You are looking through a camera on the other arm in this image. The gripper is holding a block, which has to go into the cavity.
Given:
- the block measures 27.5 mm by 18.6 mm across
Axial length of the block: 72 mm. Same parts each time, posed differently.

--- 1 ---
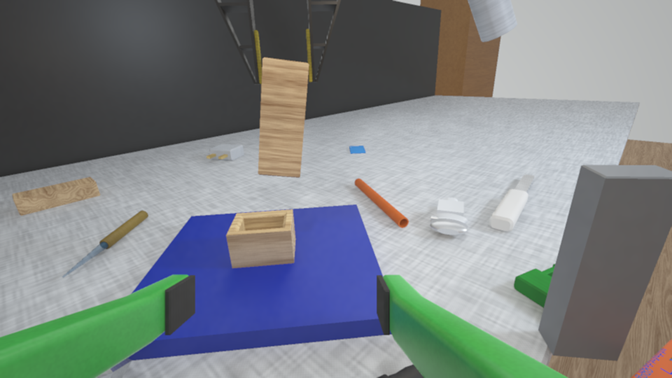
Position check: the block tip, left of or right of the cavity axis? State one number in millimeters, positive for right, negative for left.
+16.1
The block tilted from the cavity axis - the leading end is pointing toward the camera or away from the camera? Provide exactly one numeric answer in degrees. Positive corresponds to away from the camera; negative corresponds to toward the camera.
-4
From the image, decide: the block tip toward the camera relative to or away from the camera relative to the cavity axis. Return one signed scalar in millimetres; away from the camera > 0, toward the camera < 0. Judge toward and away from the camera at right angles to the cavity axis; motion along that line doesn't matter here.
+6.0
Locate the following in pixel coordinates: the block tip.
[279, 173]
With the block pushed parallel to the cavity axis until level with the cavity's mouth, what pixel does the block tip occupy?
[284, 214]
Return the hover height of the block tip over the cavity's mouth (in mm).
31.2 mm

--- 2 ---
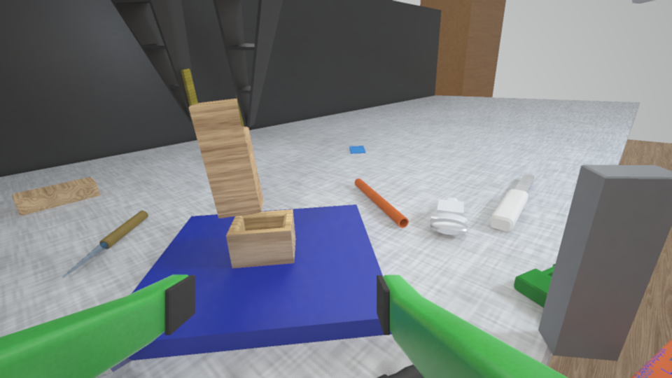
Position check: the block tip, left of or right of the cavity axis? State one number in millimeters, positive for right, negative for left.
-11.7
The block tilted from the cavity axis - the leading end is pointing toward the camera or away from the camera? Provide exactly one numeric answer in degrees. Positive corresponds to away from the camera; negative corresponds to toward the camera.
-1
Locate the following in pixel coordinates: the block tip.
[242, 210]
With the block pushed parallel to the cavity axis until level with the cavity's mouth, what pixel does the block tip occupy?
[244, 222]
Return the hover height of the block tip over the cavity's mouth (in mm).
9.4 mm

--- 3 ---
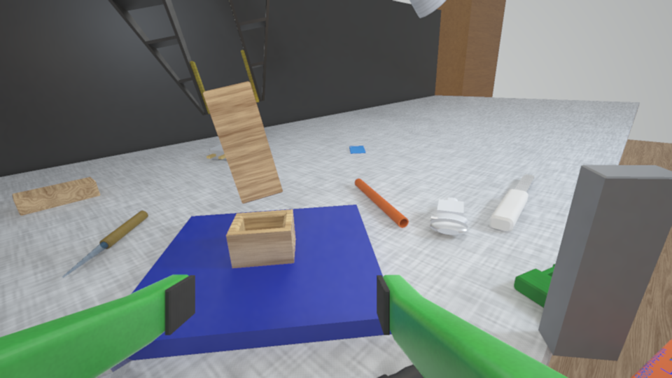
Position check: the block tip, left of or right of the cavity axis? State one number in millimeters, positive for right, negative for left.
+3.1
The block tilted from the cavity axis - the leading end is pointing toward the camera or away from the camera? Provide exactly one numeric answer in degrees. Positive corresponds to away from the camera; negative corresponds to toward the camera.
-5
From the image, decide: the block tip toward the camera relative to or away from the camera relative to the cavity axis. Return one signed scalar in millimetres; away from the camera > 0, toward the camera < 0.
+3.5
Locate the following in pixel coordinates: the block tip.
[262, 194]
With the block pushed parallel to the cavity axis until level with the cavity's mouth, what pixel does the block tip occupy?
[266, 218]
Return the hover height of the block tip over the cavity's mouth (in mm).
18.3 mm

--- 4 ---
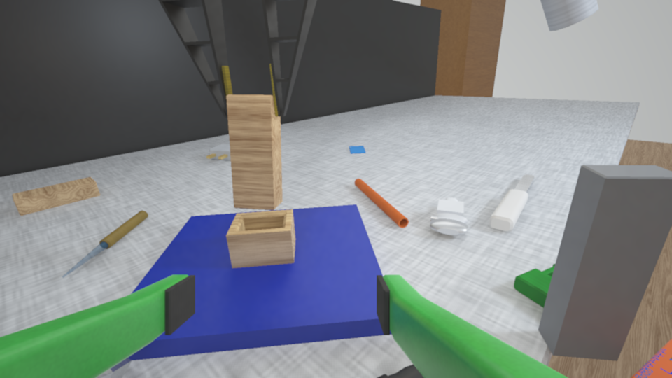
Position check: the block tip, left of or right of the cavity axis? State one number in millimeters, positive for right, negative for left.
-0.4
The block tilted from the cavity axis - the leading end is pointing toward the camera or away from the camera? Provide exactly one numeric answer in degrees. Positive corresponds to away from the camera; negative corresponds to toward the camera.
-6
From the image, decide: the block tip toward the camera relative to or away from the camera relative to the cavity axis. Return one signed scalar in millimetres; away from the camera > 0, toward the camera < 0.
+0.2
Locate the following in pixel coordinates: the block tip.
[259, 205]
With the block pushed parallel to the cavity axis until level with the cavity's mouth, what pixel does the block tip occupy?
[261, 221]
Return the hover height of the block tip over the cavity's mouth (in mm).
11.9 mm

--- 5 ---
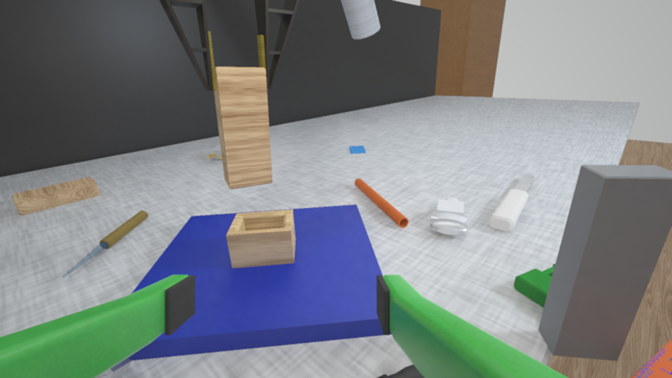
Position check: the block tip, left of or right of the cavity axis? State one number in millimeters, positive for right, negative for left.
-5.1
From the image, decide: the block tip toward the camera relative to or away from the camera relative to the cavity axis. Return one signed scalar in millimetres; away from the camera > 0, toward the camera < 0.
+4.3
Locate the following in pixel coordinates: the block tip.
[248, 182]
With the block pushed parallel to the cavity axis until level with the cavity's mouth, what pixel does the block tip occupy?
[254, 219]
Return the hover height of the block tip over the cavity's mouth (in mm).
28.1 mm

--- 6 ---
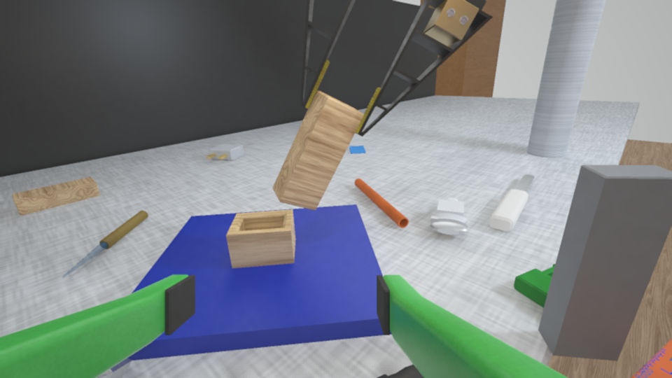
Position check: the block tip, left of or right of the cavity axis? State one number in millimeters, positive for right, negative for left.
+23.0
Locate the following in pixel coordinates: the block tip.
[293, 200]
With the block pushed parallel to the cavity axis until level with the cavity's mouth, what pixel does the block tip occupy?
[295, 219]
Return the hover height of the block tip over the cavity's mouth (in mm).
14.5 mm

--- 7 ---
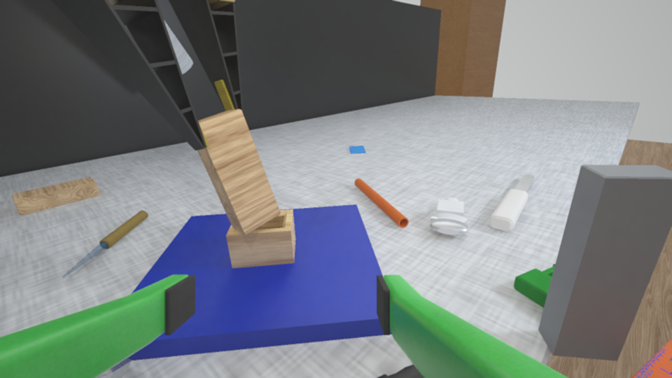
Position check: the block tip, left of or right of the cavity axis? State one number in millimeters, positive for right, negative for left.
-3.0
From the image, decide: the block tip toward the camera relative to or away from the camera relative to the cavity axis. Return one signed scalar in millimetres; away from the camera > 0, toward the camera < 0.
-7.3
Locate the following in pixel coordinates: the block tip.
[257, 221]
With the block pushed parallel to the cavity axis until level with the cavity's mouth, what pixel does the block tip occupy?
[258, 226]
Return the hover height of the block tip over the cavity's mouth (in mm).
3.6 mm

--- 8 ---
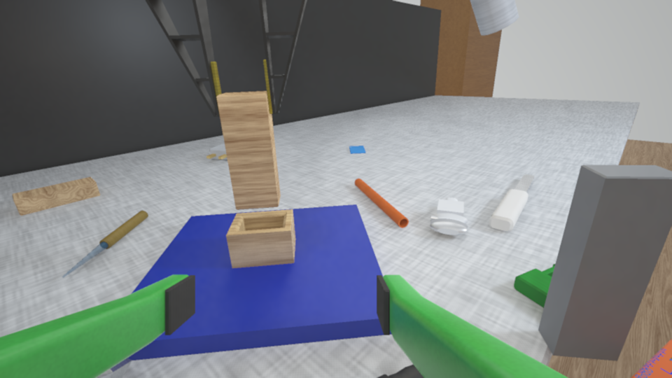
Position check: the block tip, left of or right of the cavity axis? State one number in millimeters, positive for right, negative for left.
0.0
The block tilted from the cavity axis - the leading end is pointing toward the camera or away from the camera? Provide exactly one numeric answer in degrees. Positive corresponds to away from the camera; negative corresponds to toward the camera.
0
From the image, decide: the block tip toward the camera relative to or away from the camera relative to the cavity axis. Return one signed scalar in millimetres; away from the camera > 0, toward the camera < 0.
0.0
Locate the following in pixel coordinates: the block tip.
[259, 203]
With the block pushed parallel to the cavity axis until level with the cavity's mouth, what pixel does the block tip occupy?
[261, 221]
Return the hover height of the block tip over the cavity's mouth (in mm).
13.6 mm
